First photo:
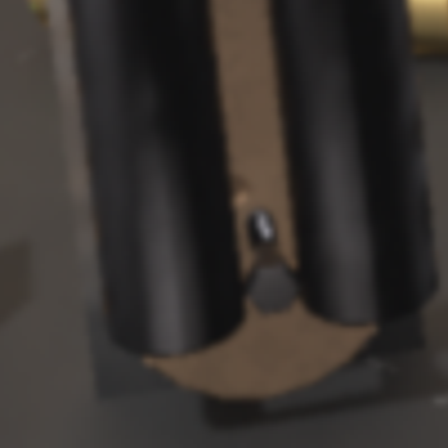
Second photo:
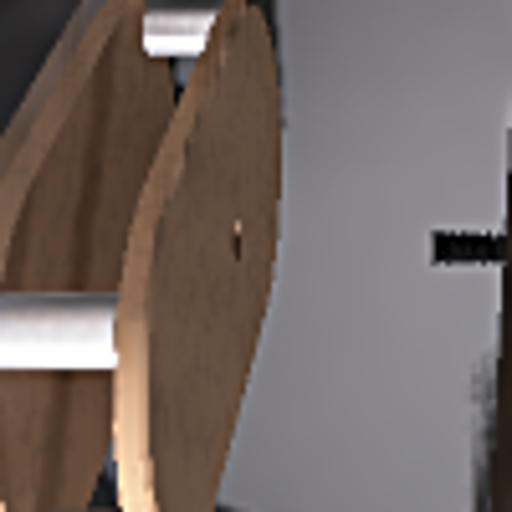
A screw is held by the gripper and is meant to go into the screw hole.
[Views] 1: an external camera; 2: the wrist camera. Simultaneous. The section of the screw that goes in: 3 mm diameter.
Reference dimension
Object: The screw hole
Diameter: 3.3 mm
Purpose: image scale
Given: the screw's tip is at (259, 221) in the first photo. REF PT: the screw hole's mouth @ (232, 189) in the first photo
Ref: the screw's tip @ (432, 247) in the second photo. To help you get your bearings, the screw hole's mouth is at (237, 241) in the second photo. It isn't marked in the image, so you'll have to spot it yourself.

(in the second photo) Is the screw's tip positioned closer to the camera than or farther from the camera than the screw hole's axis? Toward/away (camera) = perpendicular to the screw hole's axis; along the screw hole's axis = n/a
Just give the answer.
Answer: Closer
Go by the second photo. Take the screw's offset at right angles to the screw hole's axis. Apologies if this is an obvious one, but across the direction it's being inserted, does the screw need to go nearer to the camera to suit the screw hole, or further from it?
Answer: further
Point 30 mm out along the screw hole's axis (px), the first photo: (258, 311)
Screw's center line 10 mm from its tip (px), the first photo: (267, 262)
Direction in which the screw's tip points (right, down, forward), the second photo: [-1.00, -0.02, 0.00]
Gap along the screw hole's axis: 16.3 mm
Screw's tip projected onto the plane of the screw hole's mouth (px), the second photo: (229, 246)
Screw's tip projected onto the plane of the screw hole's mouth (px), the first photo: (245, 158)
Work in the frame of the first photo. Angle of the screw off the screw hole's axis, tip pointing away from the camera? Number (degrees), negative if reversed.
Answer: 0
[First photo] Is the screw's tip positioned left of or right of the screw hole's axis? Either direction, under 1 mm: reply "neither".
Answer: Right
